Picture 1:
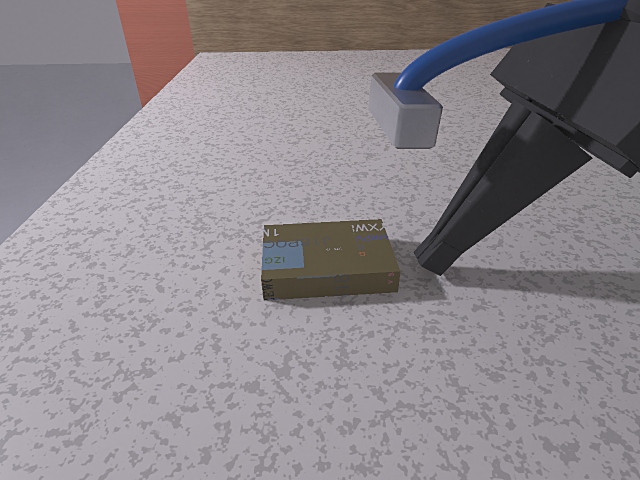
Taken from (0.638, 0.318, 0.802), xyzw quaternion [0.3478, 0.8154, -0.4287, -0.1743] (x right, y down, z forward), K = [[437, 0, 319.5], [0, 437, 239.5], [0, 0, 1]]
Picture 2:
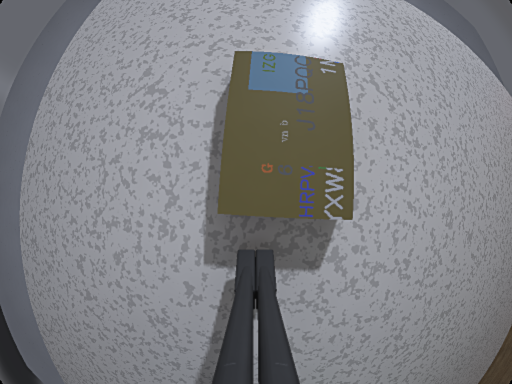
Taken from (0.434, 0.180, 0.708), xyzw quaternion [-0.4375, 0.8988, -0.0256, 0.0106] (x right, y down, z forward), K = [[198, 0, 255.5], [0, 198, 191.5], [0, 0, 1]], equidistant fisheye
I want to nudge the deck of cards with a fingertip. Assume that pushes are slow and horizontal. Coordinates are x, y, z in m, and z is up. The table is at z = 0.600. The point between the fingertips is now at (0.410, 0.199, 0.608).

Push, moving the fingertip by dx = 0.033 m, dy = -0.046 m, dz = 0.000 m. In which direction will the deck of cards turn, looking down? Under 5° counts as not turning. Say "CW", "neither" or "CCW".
neither
